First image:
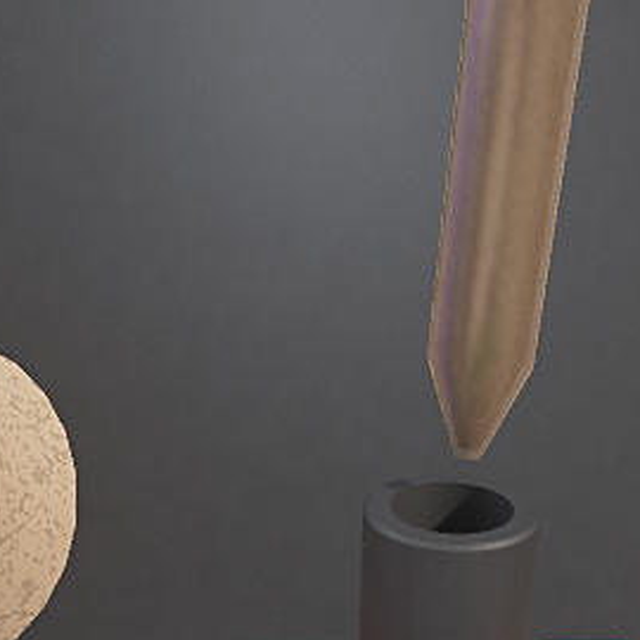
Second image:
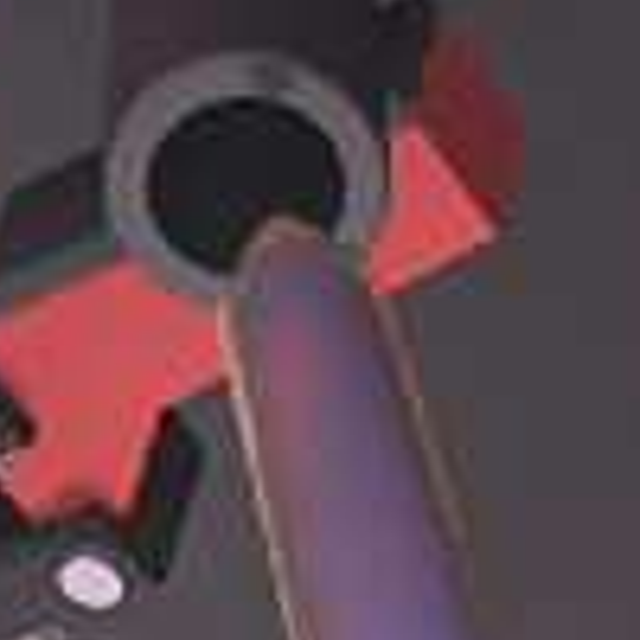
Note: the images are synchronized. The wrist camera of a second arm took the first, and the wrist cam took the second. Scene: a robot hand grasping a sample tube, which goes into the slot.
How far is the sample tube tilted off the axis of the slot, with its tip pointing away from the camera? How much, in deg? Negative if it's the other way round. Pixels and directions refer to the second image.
1

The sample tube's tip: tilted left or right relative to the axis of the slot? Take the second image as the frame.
left

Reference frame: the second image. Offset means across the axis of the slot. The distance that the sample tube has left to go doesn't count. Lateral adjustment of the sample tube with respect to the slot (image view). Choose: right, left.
Left
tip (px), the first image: (467, 456)
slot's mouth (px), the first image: (452, 507)
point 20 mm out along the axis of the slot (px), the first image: (470, 277)
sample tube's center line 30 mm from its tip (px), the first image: (517, 74)
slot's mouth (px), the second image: (246, 189)
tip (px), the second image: (280, 233)
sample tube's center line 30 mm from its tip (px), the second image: (367, 552)
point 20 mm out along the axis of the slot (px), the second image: (248, 392)
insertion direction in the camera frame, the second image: [-0.02, -0.72, 0.69]
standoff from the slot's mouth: 4.3 mm
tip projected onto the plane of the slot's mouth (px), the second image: (279, 192)
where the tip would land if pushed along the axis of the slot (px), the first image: (463, 500)

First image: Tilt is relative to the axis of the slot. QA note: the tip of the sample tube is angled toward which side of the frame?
Left

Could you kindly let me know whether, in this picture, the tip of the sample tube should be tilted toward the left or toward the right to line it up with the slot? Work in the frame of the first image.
The tip should be tilted toward the right.
